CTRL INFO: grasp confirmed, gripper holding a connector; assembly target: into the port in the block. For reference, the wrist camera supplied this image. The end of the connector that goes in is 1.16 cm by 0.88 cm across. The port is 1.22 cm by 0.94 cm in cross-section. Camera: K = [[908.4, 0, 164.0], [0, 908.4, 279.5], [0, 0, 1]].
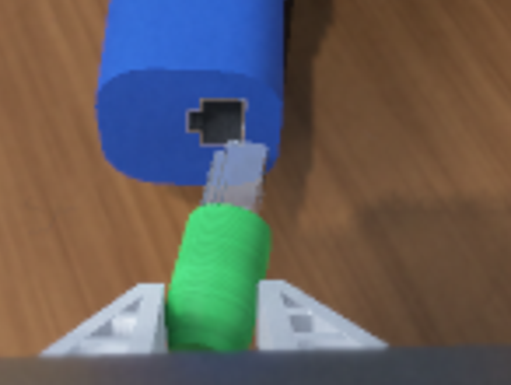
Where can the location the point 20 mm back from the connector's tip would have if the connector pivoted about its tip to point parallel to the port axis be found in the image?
(243, 265)

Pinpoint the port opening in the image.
(222, 122)

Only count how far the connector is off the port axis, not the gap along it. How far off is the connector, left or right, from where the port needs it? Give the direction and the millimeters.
4.7 mm right

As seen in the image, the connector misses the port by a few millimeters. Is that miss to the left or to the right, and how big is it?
To the right, 4.7 mm

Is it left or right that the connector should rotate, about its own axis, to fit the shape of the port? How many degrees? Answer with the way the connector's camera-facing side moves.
Right, 1 deg

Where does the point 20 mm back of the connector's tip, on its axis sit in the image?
(223, 260)

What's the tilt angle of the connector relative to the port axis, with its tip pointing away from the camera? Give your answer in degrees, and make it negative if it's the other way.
2

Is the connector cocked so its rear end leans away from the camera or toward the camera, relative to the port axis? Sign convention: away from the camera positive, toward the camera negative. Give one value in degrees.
-2

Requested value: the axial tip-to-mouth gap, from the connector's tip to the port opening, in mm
9.4 mm

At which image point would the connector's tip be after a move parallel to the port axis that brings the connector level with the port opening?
(249, 120)

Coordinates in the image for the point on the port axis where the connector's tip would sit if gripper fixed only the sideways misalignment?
(219, 165)

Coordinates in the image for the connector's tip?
(247, 163)
